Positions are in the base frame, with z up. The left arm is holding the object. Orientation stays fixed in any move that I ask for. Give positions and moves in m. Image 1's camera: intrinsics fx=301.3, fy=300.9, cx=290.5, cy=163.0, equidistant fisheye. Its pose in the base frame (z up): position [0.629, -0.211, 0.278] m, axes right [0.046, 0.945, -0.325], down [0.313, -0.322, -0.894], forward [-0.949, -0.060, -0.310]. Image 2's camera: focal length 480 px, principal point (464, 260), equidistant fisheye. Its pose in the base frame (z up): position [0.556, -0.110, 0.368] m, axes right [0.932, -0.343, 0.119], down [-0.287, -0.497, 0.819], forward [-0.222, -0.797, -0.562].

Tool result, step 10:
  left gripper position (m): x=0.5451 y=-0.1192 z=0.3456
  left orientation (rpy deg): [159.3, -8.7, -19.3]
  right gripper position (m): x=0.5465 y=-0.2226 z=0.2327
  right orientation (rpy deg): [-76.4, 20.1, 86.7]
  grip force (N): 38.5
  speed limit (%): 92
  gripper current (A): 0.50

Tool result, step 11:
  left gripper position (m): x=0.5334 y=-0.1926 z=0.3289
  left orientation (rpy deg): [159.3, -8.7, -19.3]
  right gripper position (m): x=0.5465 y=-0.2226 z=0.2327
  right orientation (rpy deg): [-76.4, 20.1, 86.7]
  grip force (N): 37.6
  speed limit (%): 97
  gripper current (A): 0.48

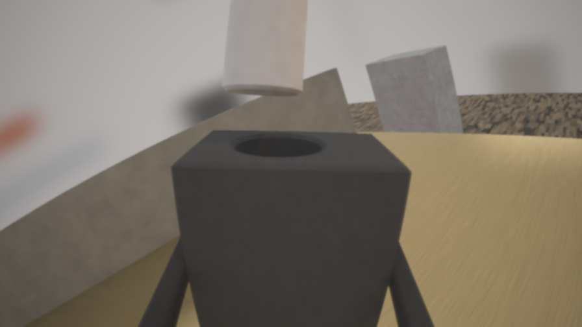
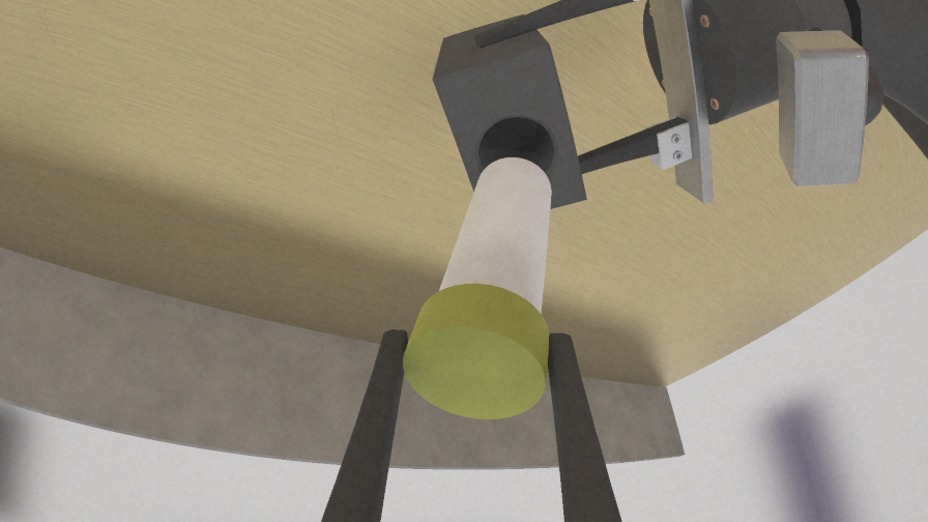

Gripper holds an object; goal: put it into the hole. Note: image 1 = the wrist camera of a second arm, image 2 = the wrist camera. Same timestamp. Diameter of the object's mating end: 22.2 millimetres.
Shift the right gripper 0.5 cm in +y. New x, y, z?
x=0.5465 y=-0.2176 z=0.2327

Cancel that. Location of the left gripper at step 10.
x=0.5451 y=-0.1192 z=0.3456
